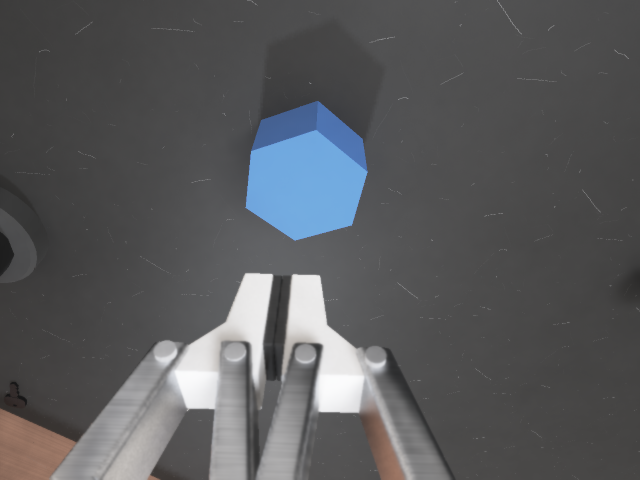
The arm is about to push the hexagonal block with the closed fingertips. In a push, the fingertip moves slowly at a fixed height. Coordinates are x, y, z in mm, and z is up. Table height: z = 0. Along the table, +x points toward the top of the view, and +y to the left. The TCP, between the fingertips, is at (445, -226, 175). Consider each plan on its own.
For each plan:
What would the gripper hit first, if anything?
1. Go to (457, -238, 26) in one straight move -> Nothing
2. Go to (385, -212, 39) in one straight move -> The hexagonal block
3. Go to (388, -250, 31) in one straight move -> The hexagonal block
